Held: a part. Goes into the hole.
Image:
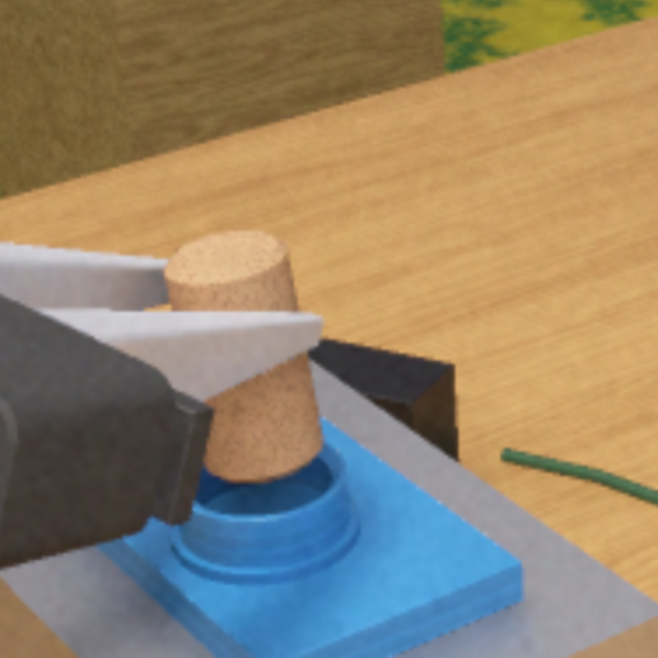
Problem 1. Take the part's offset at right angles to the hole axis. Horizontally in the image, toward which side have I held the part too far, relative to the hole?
The right.
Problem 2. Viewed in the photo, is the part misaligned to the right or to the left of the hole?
Right
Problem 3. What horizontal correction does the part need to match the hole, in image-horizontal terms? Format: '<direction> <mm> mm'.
left 1.4 mm
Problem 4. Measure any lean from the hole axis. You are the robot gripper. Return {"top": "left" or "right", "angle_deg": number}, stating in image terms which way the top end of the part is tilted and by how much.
{"top": "left", "angle_deg": 5}
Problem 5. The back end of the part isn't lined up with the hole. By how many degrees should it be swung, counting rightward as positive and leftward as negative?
+5°
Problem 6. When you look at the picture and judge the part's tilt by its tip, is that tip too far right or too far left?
The tip is too far right.
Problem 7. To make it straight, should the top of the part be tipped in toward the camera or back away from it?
It should be tipped 5 degrees in toward the camera.
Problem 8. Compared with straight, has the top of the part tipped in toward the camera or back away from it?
It has tipped 5 degrees back away from the camera.
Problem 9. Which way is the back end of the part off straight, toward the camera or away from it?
Away from the camera, by 5°.
